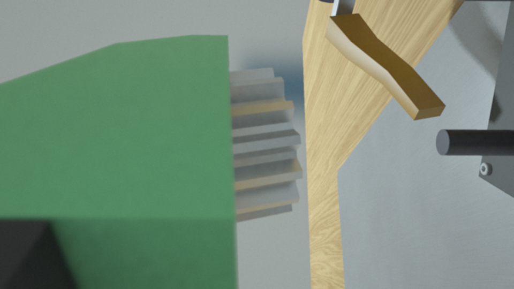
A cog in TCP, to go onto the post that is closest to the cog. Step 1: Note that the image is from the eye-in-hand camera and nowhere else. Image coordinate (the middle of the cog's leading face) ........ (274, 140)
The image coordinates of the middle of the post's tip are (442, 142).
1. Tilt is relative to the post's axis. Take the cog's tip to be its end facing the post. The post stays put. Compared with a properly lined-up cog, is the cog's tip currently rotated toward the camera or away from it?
The tip is rotated 15° away from the camera.
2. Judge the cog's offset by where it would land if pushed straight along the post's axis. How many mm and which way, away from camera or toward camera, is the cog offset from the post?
4.3 mm toward the camera.
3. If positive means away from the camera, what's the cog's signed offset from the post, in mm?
-4.3 mm
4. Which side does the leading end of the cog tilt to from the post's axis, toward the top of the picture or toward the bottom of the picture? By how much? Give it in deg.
8° up
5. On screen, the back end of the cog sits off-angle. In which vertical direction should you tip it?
Up
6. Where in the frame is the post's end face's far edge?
(435, 142)
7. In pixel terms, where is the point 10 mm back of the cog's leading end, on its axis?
(240, 145)
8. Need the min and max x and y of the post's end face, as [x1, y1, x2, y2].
[435, 129, 449, 155]
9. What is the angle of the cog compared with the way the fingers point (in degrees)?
73
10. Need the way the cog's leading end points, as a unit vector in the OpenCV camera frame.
[0.96, -0.14, 0.25]
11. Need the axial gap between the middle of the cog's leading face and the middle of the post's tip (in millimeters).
49.8
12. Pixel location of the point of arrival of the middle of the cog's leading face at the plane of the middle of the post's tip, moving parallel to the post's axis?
(449, 142)
